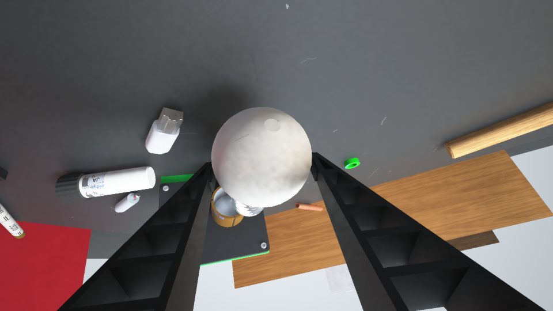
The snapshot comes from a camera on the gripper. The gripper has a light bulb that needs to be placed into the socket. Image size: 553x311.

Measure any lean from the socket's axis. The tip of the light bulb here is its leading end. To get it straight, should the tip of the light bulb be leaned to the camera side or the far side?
Lean it 4° to the far side.

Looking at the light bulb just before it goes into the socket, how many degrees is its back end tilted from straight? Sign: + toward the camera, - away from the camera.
-4°

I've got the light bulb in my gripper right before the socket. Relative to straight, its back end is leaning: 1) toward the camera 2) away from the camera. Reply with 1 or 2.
2

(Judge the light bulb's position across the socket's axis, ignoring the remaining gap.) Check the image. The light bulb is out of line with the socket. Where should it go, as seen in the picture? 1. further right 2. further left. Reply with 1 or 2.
2

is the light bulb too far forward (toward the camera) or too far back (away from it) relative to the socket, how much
too far forward, 5.4 mm
